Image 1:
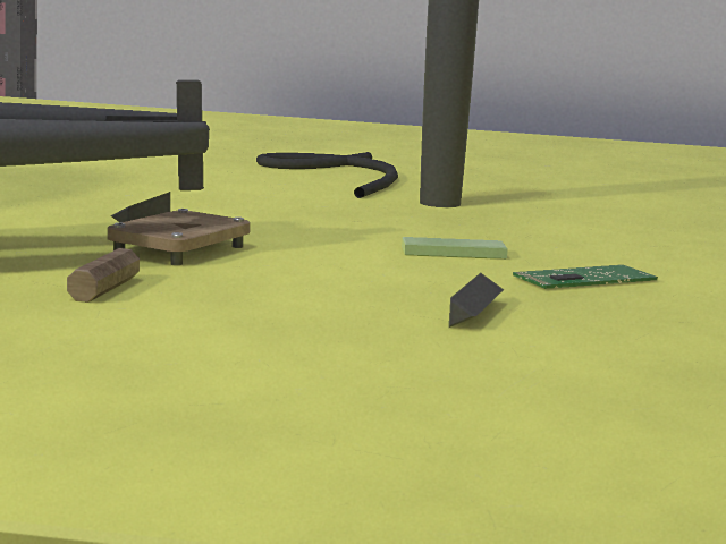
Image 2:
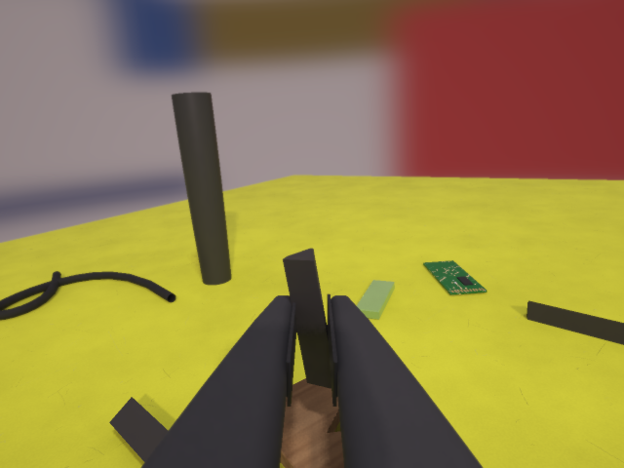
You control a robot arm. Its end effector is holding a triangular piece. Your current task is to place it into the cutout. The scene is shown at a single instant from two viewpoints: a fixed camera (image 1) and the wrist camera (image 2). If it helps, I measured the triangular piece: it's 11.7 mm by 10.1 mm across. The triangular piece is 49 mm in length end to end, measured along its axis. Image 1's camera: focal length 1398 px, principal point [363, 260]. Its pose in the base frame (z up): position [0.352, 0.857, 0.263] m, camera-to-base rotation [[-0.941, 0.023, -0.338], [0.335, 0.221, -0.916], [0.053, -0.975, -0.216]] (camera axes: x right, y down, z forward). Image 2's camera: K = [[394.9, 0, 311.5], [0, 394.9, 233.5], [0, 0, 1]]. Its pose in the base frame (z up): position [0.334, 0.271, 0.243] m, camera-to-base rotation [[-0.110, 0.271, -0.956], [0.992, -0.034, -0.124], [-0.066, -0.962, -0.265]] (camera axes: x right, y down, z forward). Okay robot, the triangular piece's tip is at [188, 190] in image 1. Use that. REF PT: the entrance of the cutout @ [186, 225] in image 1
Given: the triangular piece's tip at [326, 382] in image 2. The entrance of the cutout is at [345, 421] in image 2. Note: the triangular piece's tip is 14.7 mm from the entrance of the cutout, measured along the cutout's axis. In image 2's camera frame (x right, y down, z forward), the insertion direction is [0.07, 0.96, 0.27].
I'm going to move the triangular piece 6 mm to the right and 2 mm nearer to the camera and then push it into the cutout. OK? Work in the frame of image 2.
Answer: No. Tilt the triangular piece's back end 6 deg to the right, pivoting on its tip. Twist it 36 deg anticlockwise, as seen from its back end. Then make that move, and push it straight in.
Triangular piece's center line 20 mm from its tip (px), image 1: [187, 145]
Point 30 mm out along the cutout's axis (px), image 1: [188, 158]
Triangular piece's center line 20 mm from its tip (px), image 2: [317, 332]
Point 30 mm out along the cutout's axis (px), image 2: [341, 346]
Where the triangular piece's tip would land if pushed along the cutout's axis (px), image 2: [328, 417]
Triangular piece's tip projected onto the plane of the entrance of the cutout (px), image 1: [188, 222]
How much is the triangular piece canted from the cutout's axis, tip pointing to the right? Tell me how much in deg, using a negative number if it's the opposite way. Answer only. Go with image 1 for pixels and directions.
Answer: 3
